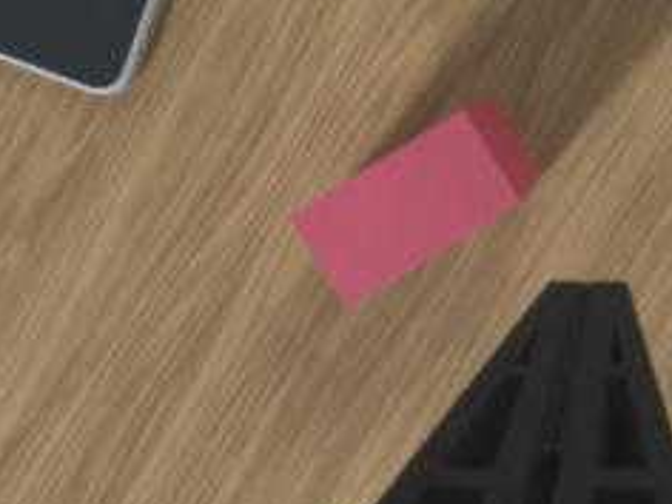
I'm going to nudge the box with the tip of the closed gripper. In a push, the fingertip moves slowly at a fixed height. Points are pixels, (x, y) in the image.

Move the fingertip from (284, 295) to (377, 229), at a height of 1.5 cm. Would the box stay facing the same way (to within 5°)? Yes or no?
Yes
